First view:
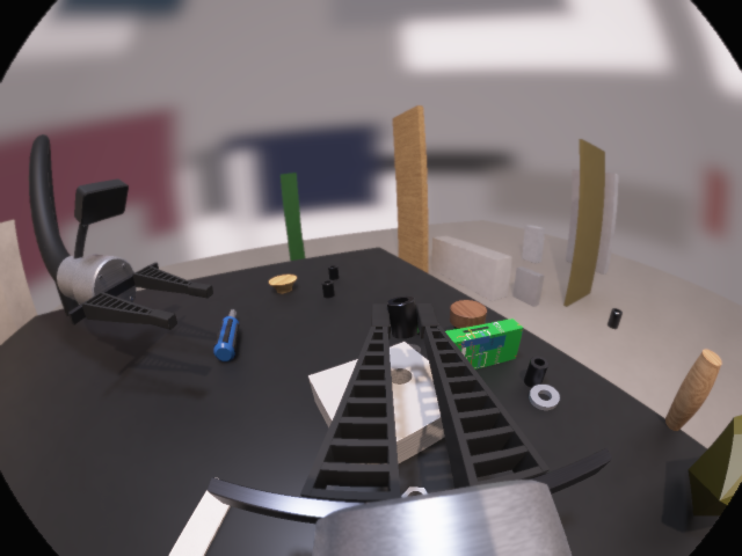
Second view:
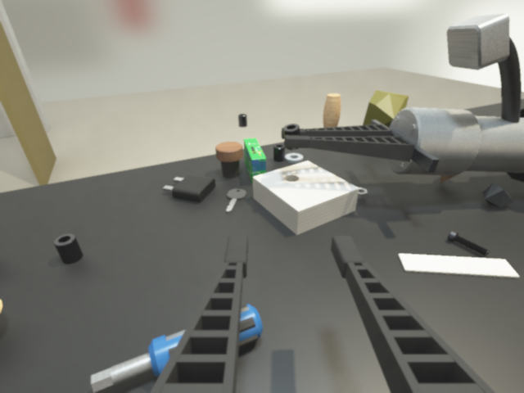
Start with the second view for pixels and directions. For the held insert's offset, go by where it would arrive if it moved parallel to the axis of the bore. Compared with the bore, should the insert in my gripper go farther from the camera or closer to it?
It should go closer to the camera.
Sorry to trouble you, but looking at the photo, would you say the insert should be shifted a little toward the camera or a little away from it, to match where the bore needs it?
toward
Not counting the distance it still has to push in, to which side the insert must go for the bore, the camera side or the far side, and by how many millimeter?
To the camera side, 3.3 mm.
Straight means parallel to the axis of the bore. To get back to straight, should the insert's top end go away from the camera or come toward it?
Away
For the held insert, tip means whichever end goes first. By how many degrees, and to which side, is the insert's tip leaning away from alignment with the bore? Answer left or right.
8 degrees, right
